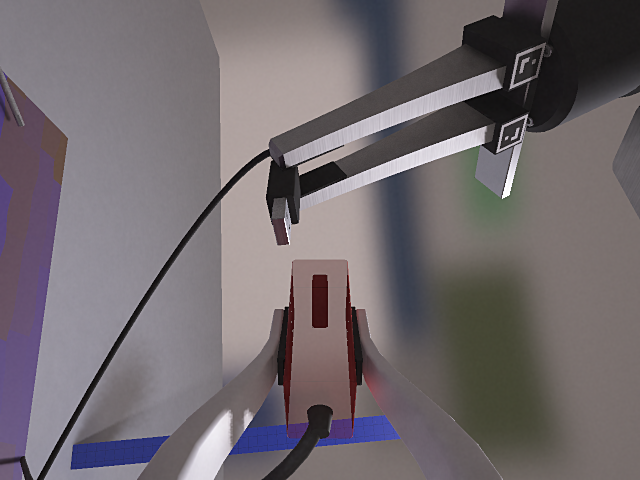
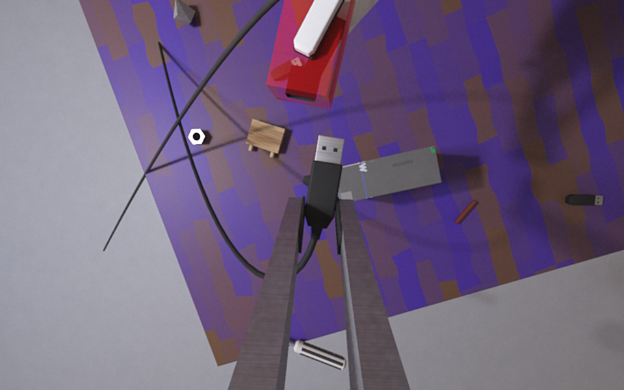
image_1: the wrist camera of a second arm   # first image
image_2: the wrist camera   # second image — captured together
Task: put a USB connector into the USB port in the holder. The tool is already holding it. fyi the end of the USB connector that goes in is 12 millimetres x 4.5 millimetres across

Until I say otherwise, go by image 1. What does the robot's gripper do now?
Swing the USB connector's back end 4° away from the camera, pivoting on its tip. Twist it 6° counterclockwise, as seen from its back end. Move the USB connector 14 mm right and 15 mm away from the camera. Then guide it straight in.
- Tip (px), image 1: [280, 232]
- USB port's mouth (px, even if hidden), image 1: [319, 288]
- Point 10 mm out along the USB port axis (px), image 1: [319, 269]
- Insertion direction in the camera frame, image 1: [0.00, 0.60, -0.80]
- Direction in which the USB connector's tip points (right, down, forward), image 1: [0.01, 0.65, -0.76]
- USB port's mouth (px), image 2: [300, 97]
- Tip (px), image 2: [331, 137]
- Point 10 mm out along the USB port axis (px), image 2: [295, 121]
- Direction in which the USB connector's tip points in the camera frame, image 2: [0.16, -0.99, -0.05]
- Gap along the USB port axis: 11 mm
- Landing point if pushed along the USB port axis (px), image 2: [337, 113]
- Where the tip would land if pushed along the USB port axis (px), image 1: [278, 253]
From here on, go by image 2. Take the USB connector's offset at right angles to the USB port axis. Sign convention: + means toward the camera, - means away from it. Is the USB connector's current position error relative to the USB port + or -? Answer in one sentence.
The error is -.
